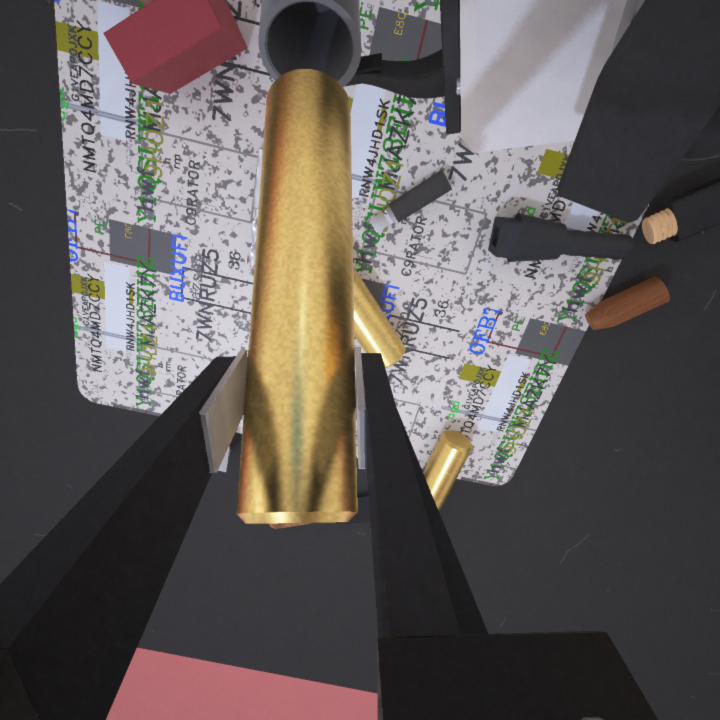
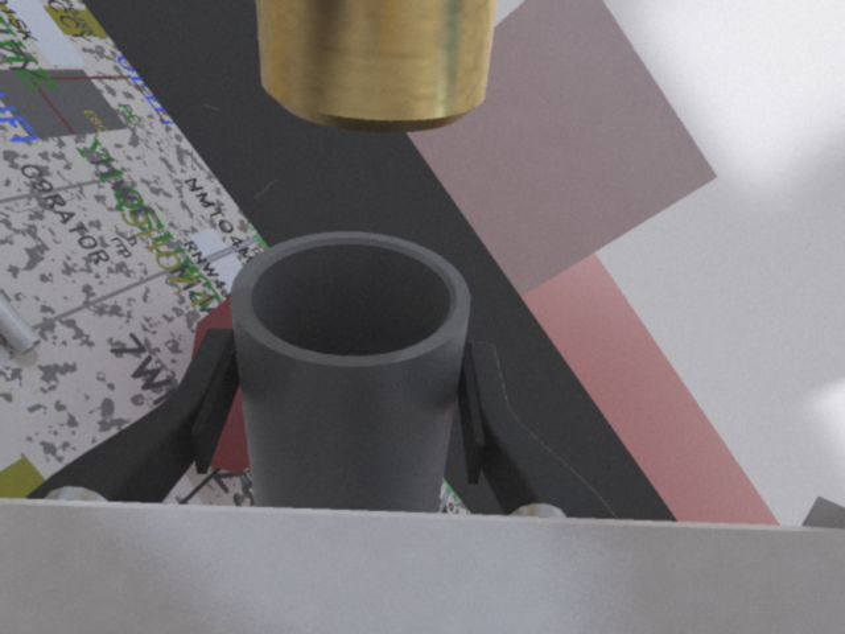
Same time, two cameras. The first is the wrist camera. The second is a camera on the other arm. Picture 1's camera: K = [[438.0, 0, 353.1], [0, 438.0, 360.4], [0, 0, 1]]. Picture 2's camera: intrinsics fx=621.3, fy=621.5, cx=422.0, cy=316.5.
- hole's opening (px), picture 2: [353, 288]
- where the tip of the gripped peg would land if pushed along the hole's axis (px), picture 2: [367, 291]
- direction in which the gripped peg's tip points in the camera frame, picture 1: [-0.01, -0.94, 0.34]
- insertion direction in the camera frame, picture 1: [-0.02, -0.94, 0.35]
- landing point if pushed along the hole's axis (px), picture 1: [309, 44]
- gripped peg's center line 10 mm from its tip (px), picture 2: [377, 10]
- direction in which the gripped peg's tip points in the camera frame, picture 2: [-0.08, 0.81, 0.58]
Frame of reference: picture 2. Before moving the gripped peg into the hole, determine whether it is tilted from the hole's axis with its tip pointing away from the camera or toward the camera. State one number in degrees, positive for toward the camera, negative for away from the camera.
1
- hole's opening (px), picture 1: [310, 51]
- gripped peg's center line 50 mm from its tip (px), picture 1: [305, 238]
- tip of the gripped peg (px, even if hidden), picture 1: [308, 104]
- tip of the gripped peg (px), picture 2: [374, 100]
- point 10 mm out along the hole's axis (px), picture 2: [354, 228]
